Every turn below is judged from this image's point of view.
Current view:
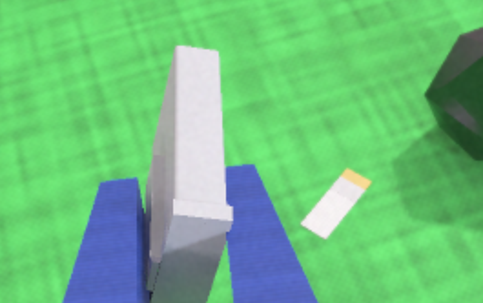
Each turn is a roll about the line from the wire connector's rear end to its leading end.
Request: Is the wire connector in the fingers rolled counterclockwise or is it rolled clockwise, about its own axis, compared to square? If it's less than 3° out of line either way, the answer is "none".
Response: Clockwise
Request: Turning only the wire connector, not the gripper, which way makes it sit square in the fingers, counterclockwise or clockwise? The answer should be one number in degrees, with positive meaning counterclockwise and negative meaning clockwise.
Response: 16
